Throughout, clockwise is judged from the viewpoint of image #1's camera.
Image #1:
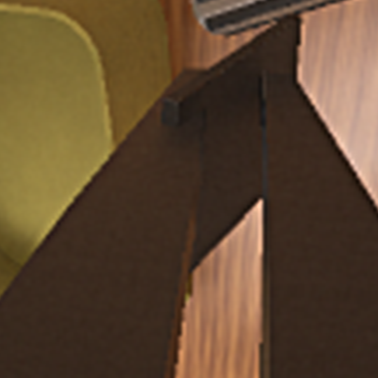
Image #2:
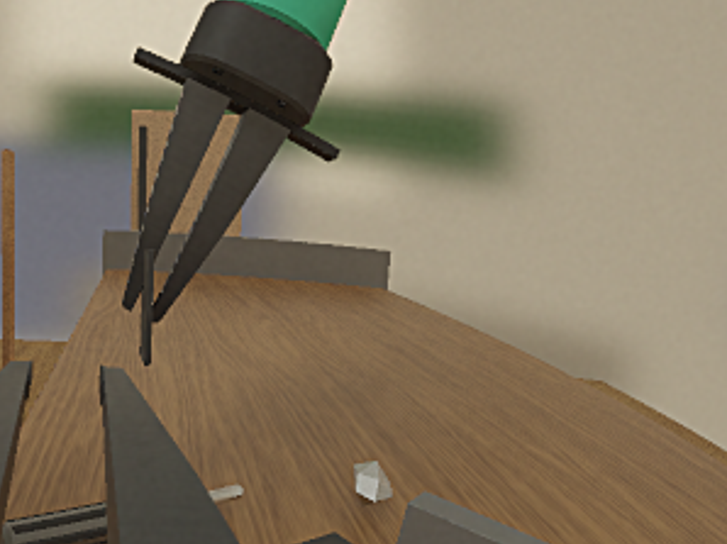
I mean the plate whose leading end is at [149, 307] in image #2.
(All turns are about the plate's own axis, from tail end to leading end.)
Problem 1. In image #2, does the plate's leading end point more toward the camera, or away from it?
Toward
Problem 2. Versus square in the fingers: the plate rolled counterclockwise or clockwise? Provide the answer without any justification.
Clockwise
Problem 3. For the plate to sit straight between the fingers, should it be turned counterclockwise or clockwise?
Counterclockwise
